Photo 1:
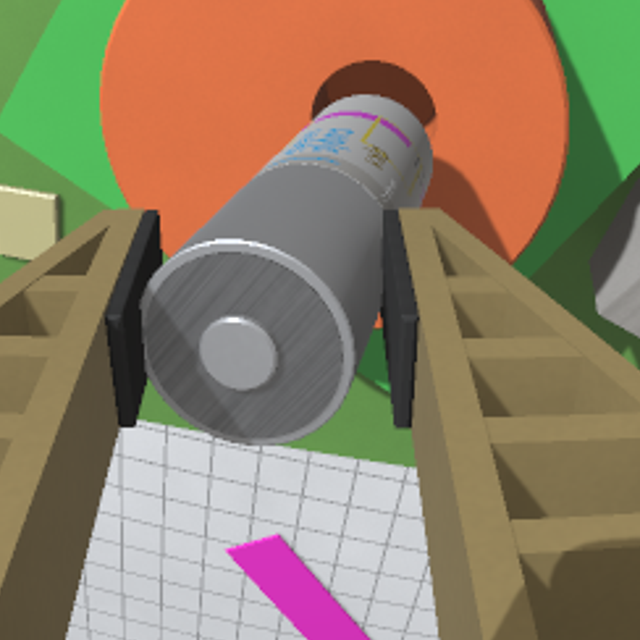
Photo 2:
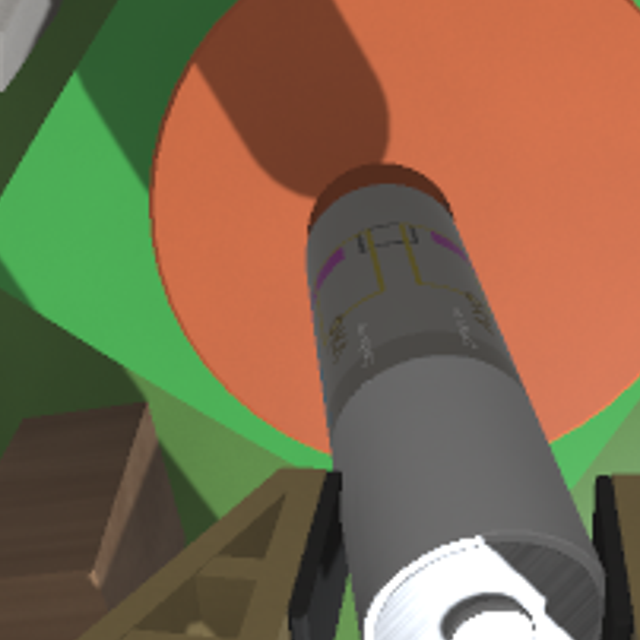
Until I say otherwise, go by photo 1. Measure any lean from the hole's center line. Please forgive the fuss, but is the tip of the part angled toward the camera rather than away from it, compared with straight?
No
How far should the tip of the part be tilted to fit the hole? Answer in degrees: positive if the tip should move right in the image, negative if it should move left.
-6°
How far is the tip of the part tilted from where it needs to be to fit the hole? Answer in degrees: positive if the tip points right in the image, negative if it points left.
+6°
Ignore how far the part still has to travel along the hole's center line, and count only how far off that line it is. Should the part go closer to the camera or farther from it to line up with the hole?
Closer
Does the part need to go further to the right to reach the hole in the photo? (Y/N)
N
